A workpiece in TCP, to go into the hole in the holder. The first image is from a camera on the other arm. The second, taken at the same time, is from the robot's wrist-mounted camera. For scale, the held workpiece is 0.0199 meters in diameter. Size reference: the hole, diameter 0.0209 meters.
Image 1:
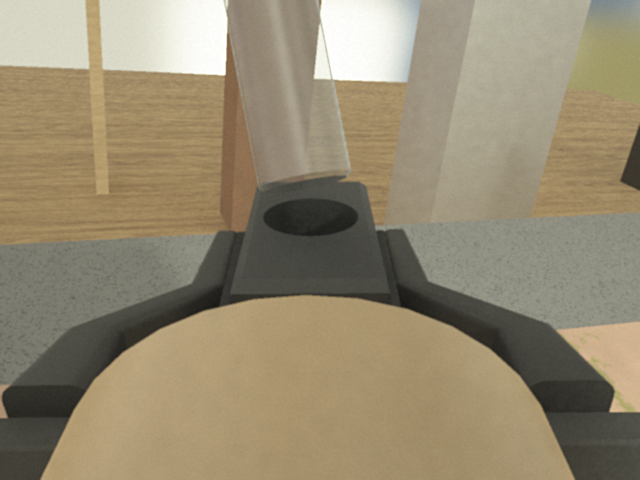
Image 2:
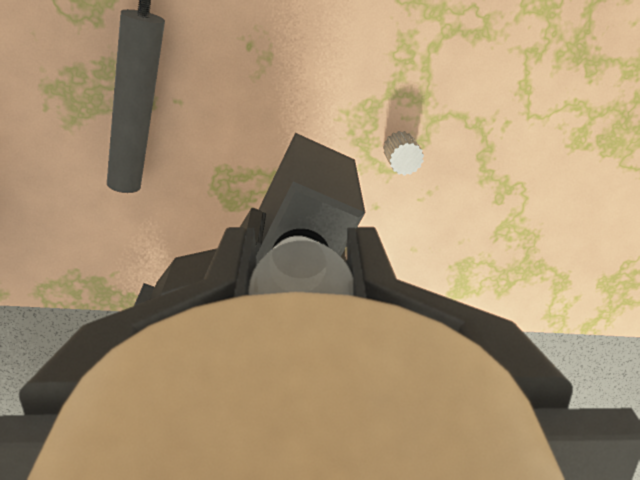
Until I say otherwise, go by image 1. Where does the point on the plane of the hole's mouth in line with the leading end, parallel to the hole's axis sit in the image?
(306,216)
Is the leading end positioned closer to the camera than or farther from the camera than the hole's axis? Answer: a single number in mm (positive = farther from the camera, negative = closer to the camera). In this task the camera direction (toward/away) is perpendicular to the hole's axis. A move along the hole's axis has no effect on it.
-0.4
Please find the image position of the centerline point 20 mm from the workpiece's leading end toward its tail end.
(288,92)
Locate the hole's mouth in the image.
(310,215)
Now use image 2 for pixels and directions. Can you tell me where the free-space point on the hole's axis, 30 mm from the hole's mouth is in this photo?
(300,301)
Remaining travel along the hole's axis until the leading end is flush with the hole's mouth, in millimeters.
7.5 mm
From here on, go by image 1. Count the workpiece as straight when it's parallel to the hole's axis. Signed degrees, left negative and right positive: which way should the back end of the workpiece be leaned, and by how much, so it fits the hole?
+10°
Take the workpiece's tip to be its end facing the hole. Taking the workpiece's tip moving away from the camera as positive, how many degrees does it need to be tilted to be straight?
26°
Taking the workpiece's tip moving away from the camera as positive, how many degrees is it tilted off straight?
-26°
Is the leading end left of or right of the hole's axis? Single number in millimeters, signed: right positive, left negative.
-0.9
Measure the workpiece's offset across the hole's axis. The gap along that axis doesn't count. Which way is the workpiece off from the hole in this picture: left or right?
left
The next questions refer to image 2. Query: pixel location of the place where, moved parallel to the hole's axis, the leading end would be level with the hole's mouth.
(298,254)
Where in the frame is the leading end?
(297,264)
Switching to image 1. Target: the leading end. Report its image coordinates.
(305,184)
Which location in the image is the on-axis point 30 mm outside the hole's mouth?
(309,76)
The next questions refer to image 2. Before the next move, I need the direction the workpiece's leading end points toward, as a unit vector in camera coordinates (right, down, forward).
[-0.05, -0.01, 1.00]
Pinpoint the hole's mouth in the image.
(301,254)
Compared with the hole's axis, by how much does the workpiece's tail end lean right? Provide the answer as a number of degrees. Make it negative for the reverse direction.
1
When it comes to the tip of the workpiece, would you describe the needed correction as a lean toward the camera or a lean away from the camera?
Toward
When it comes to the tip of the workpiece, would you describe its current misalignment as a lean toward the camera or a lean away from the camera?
Away
